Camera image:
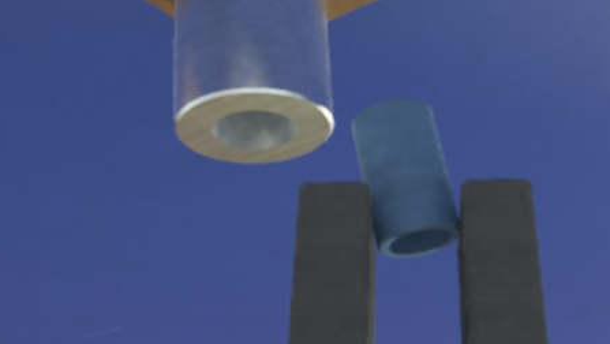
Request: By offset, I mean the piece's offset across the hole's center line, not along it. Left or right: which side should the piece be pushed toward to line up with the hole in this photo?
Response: left
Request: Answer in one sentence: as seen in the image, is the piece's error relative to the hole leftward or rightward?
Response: Its error is rightward.
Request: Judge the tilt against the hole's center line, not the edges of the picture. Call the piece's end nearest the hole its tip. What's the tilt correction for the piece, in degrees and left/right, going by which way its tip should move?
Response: 6.7° right
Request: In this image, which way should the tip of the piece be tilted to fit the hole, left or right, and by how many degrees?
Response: Right, 6.7 degrees
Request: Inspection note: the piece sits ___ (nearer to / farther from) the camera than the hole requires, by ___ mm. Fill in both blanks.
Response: Nearer to, 2.5 mm
